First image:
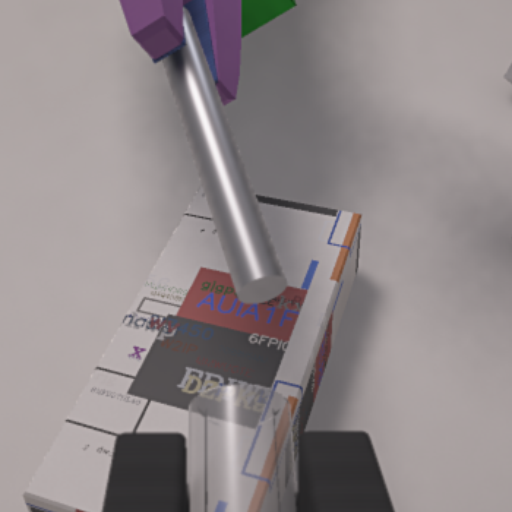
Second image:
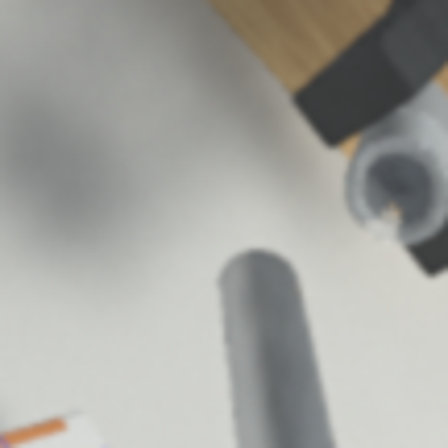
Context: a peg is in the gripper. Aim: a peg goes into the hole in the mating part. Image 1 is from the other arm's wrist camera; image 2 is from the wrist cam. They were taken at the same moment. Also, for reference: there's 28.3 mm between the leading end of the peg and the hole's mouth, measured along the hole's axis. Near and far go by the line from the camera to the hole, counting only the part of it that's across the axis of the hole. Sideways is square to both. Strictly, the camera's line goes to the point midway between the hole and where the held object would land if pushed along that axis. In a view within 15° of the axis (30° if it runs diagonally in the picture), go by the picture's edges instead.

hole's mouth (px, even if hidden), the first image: [239, 406]
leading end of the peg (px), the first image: [262, 290]
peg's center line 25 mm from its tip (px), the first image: [224, 177]
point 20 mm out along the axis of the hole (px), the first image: [235, 286]
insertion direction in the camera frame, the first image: [0.00, 0.77, -0.64]
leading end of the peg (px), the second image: [260, 286]
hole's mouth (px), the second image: [397, 192]
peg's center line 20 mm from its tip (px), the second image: [275, 378]
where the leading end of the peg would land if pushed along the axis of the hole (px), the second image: [292, 220]
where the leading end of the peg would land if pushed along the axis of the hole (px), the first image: [271, 447]
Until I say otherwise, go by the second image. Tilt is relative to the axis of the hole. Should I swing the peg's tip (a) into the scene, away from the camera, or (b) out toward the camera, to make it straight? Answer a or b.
a
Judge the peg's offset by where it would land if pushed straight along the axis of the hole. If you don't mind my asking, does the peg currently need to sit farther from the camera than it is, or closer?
closer
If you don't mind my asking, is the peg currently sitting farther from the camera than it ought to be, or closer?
farther
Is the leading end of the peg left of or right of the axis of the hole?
left
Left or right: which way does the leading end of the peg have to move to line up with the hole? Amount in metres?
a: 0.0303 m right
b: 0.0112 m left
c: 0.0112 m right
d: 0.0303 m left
c
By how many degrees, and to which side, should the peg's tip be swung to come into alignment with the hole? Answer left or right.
14 degrees, right
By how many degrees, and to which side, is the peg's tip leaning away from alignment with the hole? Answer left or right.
14 degrees, left
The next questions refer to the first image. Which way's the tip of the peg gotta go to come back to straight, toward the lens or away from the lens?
Toward
